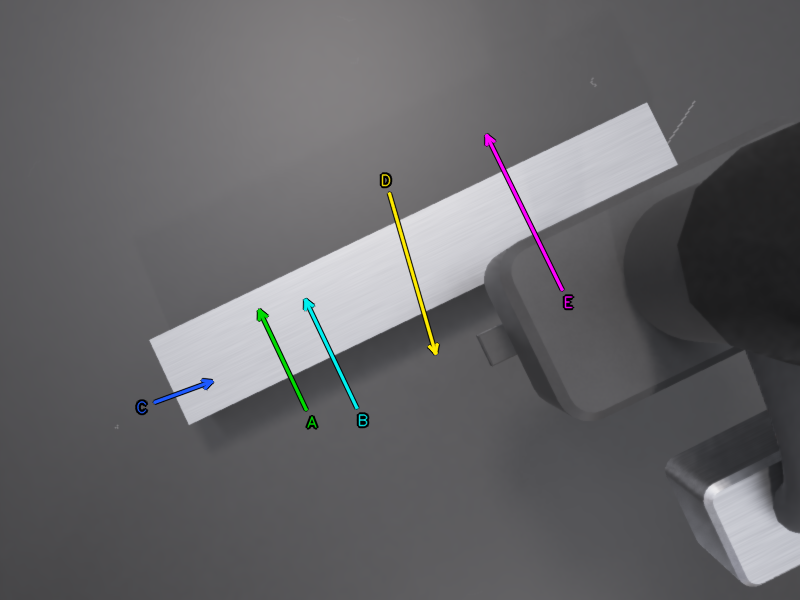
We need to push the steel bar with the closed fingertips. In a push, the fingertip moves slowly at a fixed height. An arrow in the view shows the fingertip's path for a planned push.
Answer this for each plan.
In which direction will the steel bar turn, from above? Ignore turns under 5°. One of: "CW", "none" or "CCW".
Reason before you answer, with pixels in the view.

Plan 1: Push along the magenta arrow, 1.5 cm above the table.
Center of mass: [418, 265]
Path: [562, 289] to [486, 135]
Looking along the push, its line passes 5.8 cm right of the center of mass.
Pushing on the right turns it counterclockwise.
Answer: CCW
